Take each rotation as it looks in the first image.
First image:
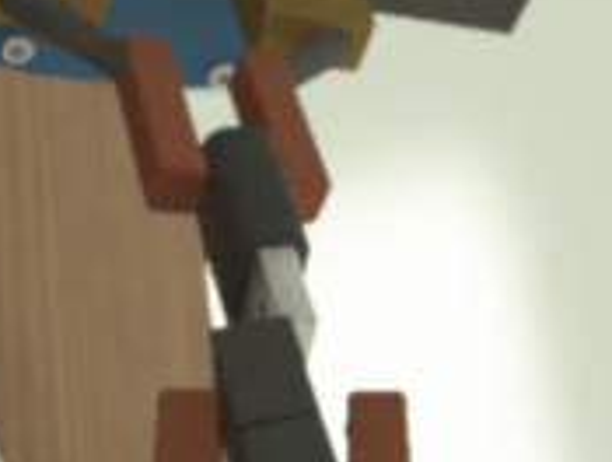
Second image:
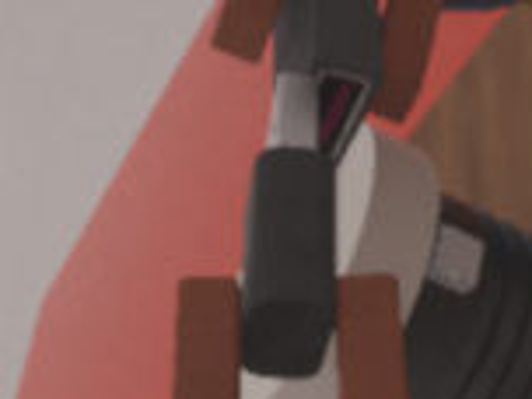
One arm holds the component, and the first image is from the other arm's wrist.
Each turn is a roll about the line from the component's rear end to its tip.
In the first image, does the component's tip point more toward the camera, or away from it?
Toward
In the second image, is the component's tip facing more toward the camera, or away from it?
Away
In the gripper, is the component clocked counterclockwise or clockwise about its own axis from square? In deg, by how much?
Counterclockwise, 8.5°
